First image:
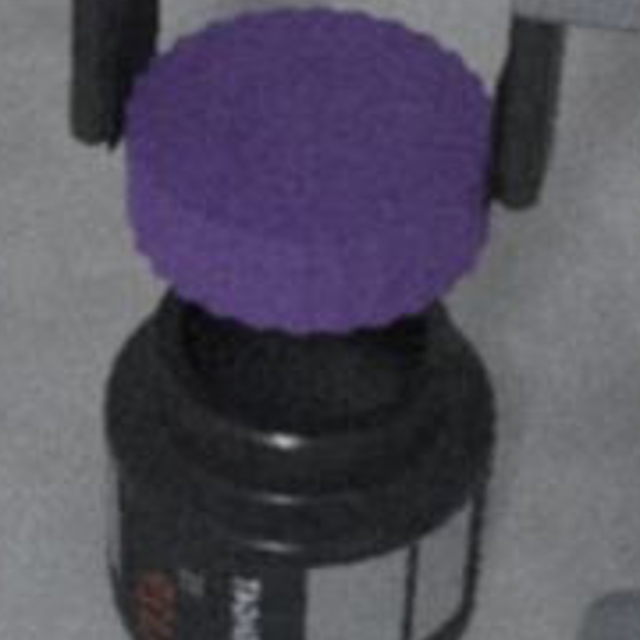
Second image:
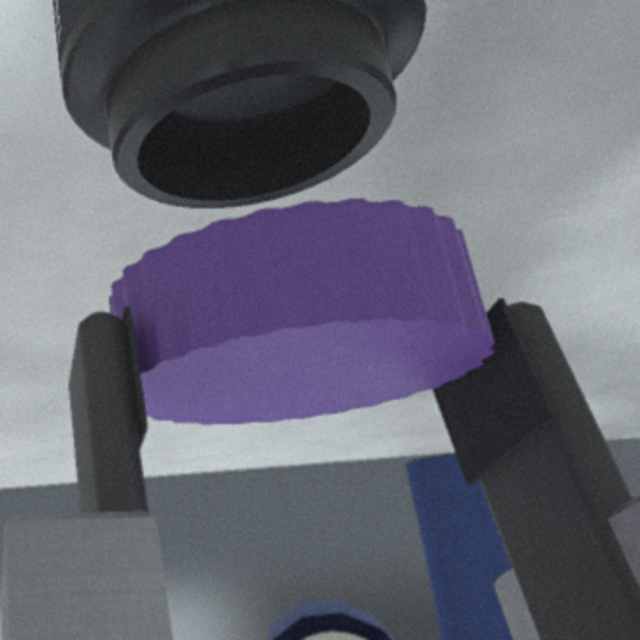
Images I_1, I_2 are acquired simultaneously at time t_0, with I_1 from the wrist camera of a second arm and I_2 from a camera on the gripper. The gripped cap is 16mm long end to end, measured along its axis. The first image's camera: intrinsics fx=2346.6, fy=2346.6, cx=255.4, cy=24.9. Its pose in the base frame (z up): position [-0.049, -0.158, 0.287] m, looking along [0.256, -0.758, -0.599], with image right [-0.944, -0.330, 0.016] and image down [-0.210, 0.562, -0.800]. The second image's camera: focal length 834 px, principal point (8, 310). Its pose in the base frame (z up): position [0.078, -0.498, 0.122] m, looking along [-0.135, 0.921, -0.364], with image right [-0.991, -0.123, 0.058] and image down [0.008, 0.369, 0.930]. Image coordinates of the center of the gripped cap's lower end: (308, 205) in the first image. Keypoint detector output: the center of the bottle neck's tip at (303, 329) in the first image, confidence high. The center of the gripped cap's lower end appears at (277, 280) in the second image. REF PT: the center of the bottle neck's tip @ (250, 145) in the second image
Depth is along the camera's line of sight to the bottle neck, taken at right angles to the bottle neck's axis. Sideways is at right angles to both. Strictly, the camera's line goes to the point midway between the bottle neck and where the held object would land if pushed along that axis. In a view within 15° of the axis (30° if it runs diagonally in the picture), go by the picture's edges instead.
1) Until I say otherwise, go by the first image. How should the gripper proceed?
It's lined up and straight, so slide it straight on.
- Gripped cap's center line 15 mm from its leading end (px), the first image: (312, 121)
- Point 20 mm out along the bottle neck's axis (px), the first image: (307, 225)
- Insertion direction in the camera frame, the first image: [-0.02, 0.80, 0.60]
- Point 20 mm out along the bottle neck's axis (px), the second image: (272, 259)
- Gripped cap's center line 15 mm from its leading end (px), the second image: (295, 377)
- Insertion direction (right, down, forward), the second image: [-0.06, -0.93, 0.36]
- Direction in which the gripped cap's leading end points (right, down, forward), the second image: [-0.06, -0.93, 0.36]
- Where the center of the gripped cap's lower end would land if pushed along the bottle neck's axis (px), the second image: (251, 145)
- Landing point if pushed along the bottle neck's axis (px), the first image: (304, 329)
